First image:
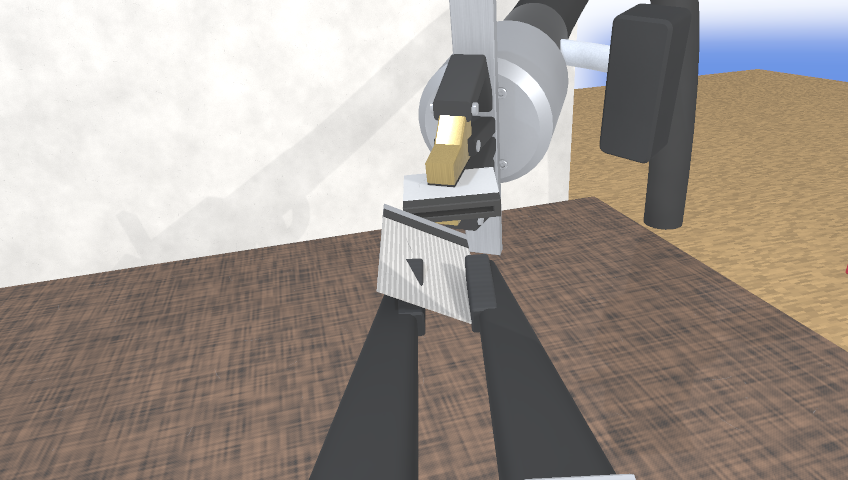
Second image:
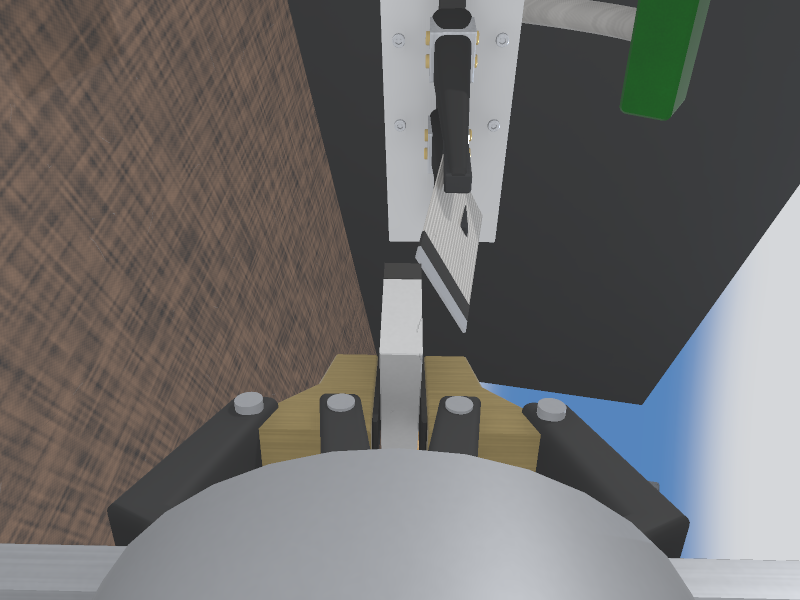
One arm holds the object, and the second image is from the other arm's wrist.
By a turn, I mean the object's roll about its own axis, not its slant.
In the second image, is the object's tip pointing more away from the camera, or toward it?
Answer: Toward

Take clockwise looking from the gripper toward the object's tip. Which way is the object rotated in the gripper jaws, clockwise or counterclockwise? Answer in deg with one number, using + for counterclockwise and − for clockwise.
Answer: -27
